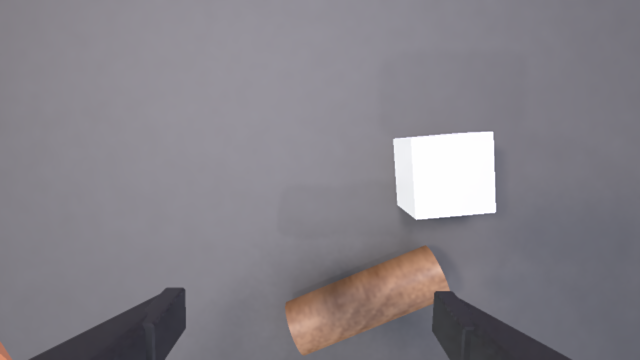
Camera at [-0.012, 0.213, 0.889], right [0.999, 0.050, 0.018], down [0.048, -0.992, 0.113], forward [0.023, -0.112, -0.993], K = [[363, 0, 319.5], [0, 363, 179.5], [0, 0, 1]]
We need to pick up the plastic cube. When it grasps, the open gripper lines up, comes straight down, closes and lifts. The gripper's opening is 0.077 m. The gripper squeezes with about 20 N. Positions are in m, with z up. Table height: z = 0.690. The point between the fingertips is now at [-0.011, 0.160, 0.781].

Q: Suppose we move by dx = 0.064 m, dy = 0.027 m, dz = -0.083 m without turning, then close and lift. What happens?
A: It's held firmly, and lifts cleanly.

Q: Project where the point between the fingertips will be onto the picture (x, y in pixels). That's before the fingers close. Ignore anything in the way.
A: [432, 194]

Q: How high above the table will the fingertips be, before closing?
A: 0.008 m

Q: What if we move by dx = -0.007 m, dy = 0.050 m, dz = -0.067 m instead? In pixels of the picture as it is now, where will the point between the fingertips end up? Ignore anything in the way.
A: [302, 144]

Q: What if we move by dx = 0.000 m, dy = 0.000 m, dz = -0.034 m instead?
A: [311, 270]
